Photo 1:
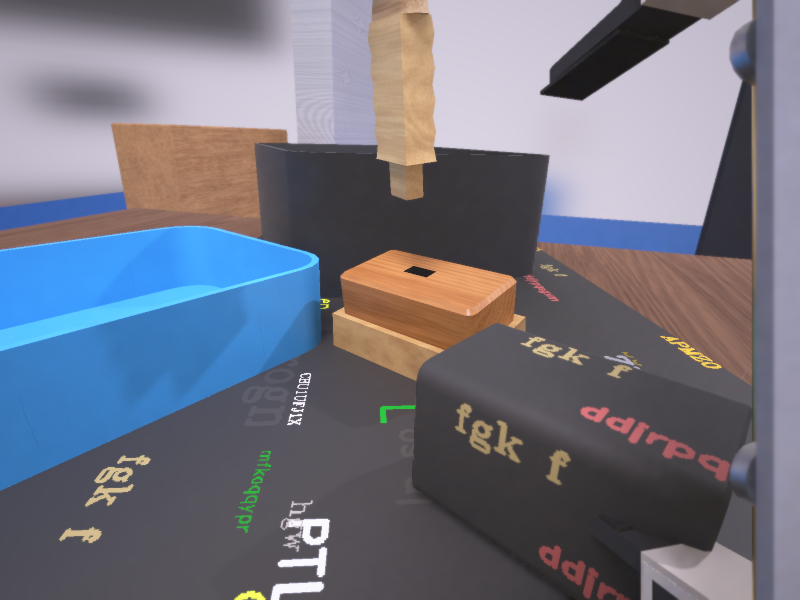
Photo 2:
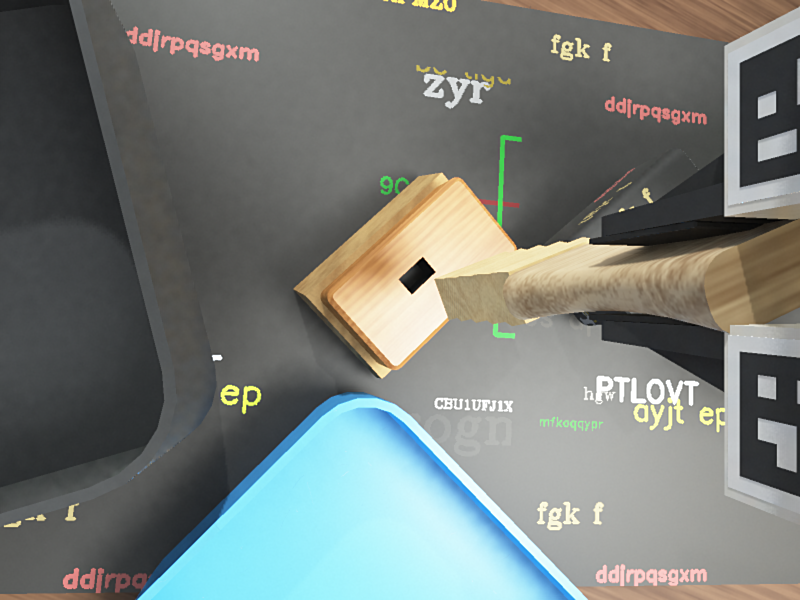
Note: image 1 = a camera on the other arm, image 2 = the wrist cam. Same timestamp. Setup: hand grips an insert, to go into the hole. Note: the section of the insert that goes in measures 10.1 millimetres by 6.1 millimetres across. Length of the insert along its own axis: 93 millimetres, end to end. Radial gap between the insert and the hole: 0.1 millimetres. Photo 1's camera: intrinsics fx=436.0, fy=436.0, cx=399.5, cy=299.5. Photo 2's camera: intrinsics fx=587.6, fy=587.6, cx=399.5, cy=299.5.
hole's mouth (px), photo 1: [419, 271]
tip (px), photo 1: [406, 196]
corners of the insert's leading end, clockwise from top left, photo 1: [391, 195], [407, 192], [422, 197], [406, 200]
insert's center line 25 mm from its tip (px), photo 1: [403, 111]
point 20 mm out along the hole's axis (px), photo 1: [417, 216]
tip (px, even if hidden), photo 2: [459, 286]
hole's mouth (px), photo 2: [417, 275]
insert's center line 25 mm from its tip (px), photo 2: [502, 283]
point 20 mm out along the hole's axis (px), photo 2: [439, 272]
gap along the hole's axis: 2.8 cm
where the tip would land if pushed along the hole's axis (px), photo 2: [426, 288]
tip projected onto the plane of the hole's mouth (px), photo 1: [410, 275]
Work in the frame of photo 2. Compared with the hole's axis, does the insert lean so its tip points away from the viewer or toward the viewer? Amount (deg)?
0°
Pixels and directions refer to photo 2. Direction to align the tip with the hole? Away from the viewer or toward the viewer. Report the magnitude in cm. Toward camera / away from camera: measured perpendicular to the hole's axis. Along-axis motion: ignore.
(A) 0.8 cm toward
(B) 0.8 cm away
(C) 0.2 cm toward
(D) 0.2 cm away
C
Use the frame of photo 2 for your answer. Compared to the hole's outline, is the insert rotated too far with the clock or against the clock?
with
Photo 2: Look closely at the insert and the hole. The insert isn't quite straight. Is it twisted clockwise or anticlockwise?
clockwise
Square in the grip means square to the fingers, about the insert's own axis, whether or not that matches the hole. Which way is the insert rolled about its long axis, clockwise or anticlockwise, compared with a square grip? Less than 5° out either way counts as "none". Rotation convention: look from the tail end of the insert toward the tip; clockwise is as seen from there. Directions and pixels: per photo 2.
anticlockwise
